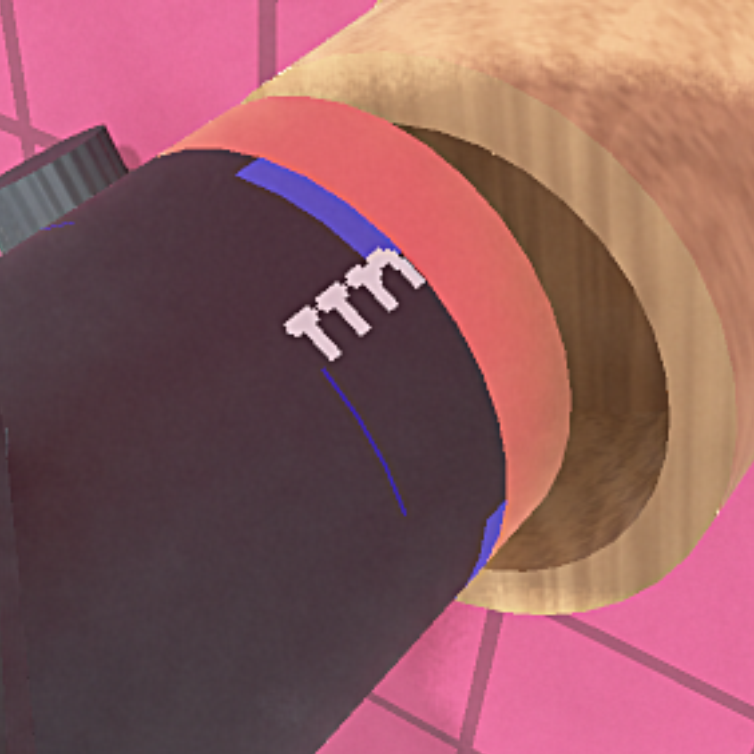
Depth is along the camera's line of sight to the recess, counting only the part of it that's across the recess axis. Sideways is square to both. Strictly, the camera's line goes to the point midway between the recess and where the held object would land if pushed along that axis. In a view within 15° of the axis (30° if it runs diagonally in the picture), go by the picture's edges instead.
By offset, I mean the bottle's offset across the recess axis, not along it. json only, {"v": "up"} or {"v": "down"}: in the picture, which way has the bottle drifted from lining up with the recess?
{"v": "up"}
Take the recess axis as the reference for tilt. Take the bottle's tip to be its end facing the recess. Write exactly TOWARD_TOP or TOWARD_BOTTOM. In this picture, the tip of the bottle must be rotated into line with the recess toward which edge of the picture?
TOWARD_TOP
